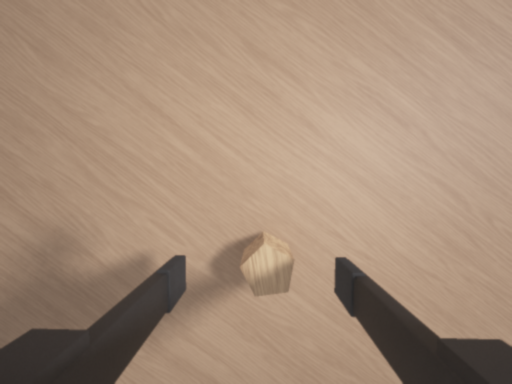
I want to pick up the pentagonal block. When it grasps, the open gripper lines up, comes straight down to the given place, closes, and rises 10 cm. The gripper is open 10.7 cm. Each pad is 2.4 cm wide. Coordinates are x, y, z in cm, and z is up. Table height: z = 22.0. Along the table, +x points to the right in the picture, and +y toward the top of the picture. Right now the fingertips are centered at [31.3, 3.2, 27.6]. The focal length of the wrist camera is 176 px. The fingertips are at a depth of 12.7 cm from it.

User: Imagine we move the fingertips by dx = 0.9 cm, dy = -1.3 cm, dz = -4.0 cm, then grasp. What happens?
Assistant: It's held firmly, and lifts cleanly.

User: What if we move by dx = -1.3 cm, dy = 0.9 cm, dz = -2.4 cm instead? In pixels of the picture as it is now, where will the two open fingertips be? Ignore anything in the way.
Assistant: [182, 248] and [307, 250]

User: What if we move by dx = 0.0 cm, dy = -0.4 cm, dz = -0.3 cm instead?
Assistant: [188, 276] and [332, 278]

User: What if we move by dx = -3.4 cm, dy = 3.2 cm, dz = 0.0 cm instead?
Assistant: [139, 229] and [287, 230]

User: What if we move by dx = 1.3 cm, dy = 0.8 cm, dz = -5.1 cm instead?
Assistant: [219, 239] and [325, 240]
